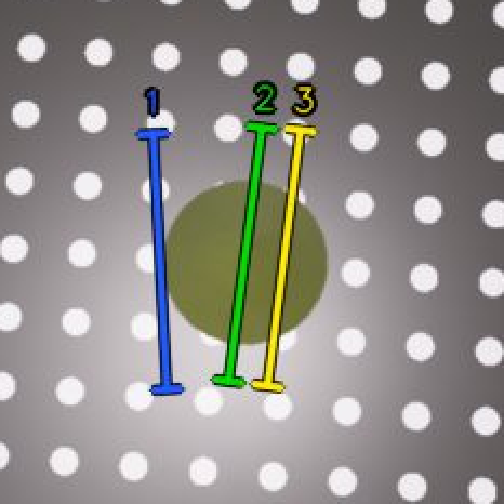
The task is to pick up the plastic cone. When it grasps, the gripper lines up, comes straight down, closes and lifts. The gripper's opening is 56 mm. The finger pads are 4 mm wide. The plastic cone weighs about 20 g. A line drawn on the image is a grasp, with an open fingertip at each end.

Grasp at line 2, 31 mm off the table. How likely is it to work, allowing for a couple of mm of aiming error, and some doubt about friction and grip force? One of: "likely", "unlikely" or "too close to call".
likely
